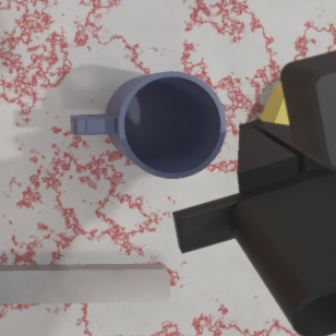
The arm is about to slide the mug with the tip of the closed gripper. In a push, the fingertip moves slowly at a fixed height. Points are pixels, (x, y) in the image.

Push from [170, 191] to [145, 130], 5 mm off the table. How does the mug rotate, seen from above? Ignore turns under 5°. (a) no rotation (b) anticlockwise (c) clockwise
a
